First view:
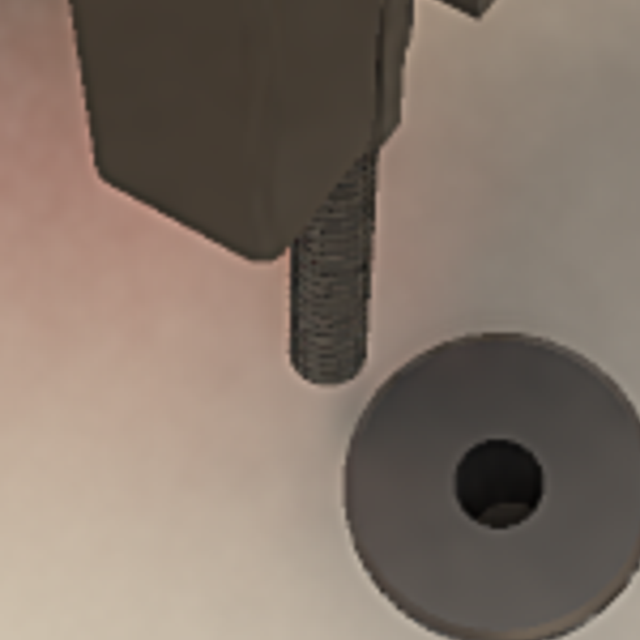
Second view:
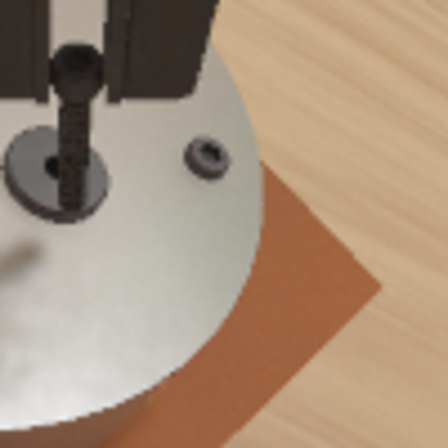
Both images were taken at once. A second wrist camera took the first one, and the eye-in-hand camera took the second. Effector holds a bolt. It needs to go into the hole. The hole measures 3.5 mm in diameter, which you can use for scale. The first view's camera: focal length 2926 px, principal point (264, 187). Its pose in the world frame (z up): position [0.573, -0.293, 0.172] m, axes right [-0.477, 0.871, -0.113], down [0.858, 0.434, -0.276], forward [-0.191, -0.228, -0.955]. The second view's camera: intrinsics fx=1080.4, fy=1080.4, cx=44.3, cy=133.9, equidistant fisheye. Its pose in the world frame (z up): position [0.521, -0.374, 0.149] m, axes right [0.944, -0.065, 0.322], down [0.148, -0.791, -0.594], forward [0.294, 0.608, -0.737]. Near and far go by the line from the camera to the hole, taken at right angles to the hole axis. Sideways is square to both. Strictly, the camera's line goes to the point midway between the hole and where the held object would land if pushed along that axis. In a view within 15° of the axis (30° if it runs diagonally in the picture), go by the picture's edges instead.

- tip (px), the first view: (327, 354)
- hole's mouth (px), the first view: (498, 483)
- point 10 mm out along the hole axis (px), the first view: (488, 432)
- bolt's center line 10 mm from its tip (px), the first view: (333, 204)
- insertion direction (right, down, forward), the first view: [0.11, 0.28, 0.95]
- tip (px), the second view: (71, 201)
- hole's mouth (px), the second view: (59, 168)
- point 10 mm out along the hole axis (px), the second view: (91, 111)
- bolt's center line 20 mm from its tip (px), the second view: (76, 81)
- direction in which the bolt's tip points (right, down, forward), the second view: [0.00, 0.56, 0.83]
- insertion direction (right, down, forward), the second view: [-0.32, 0.59, 0.74]
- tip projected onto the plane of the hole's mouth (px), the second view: (57, 224)
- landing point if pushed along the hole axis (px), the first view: (338, 379)

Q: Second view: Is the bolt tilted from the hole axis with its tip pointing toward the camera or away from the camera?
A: away

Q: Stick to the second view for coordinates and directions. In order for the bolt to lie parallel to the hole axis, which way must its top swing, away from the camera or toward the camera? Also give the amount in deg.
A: away, 12°

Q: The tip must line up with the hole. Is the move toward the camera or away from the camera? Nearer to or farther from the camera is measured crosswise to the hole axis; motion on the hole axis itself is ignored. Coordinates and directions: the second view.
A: away

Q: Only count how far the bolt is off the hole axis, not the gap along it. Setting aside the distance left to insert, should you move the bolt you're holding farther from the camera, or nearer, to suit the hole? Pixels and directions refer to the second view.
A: Farther

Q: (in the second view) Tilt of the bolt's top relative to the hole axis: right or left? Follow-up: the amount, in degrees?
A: left, 15°

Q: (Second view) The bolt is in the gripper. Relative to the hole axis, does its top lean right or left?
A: left
